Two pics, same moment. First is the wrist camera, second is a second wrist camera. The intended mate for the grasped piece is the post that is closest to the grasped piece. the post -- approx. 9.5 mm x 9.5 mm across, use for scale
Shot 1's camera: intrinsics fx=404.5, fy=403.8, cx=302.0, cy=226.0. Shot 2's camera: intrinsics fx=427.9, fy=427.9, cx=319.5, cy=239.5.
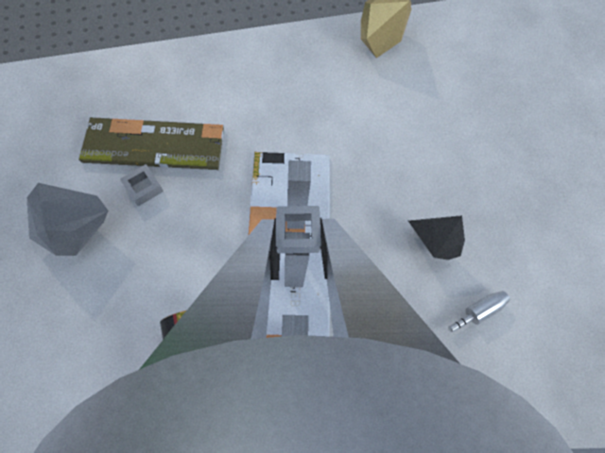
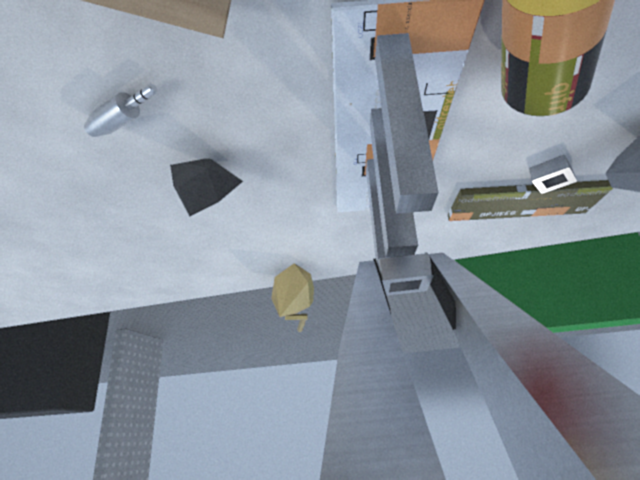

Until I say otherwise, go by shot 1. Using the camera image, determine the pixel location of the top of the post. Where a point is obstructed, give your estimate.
[297, 243]
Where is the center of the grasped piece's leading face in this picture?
[298, 233]
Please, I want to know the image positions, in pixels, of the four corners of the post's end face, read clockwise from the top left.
[285, 231], [310, 232], [309, 255], [284, 255]
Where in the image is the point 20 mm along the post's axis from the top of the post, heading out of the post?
[299, 225]
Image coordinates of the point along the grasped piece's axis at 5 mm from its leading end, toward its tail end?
[298, 228]
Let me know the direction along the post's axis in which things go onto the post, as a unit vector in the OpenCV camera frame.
[-0.04, 0.36, 0.93]
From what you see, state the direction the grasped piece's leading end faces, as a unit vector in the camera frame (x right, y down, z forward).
[0.00, 0.36, 0.93]
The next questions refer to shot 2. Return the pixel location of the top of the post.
[401, 252]
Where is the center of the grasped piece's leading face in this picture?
[401, 264]
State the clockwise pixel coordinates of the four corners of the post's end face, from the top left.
[388, 247], [418, 245], [413, 256], [385, 258]
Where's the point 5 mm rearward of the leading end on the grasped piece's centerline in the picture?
[403, 278]
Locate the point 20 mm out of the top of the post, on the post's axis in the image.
[409, 312]
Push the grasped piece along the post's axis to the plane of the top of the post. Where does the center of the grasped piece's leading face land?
[400, 255]
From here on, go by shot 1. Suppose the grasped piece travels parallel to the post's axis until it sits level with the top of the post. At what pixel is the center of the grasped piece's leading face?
[298, 235]
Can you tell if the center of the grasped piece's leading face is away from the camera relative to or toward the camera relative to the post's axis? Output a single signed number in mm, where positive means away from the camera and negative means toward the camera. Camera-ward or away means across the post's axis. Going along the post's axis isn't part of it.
3.2
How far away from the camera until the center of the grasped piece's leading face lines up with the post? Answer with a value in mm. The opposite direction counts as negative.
-3.2
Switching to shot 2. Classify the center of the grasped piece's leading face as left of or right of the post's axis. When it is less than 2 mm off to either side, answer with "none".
none
